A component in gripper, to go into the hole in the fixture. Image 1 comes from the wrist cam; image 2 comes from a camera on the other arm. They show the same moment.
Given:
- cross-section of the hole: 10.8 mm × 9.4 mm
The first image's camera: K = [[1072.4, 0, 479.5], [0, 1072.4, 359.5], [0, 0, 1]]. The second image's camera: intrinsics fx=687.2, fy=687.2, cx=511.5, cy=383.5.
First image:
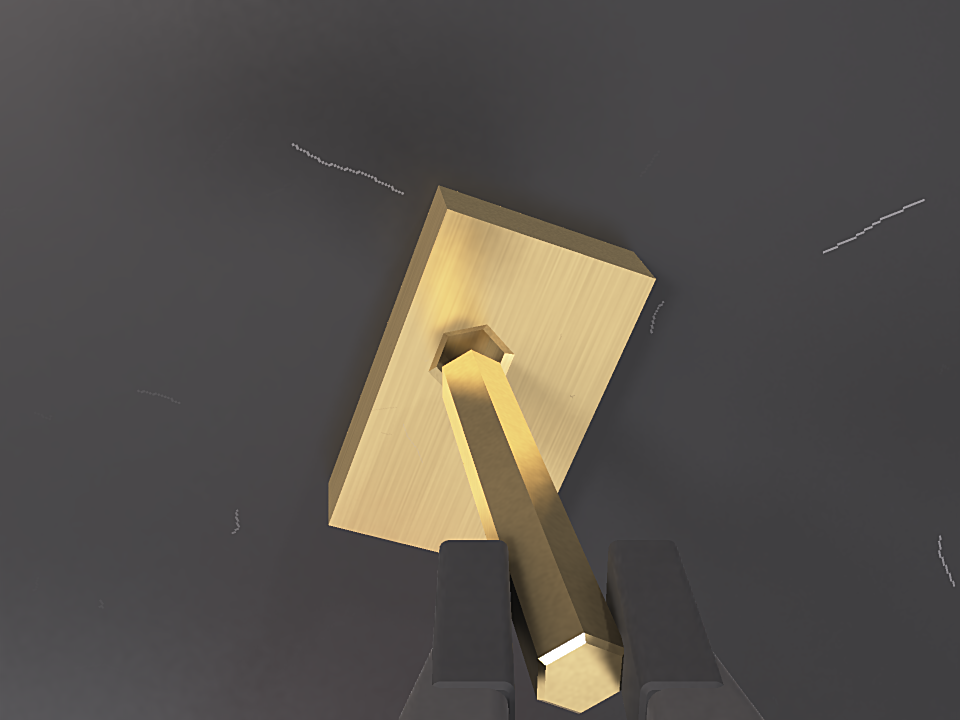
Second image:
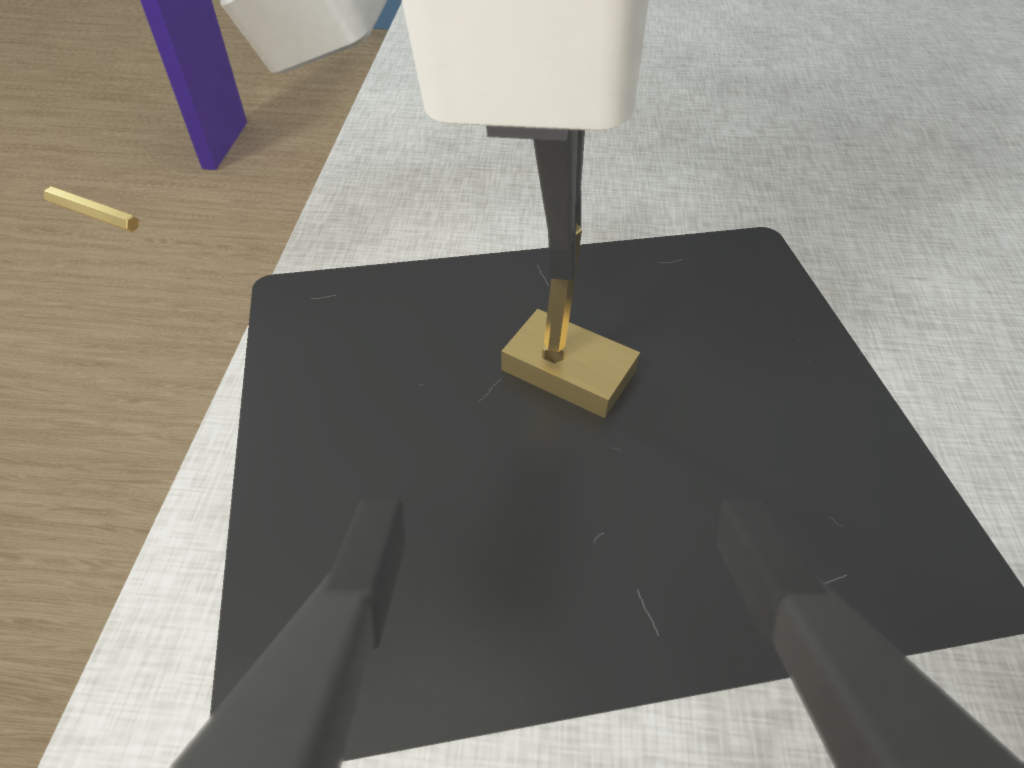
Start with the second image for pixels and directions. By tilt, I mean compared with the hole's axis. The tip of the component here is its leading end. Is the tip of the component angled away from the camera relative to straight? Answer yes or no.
no

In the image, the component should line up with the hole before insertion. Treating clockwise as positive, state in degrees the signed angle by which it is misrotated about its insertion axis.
-21°

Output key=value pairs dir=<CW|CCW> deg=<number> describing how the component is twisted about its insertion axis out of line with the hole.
dir=CCW deg=21

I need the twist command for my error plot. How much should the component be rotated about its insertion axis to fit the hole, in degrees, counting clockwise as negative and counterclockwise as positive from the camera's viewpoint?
-21°

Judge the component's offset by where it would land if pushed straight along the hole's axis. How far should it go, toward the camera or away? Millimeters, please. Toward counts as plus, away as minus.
-1 mm

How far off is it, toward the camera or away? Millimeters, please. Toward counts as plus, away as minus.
+1 mm
